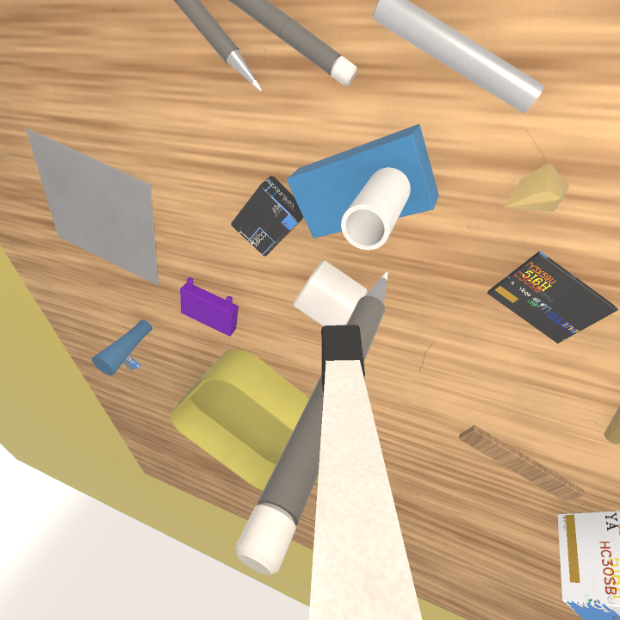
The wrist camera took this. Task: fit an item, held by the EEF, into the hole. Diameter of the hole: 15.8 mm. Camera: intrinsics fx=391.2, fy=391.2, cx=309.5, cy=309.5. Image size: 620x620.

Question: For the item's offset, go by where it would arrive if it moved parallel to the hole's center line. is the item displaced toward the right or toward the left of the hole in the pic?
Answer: toward the right
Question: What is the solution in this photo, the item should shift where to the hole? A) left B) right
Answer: A
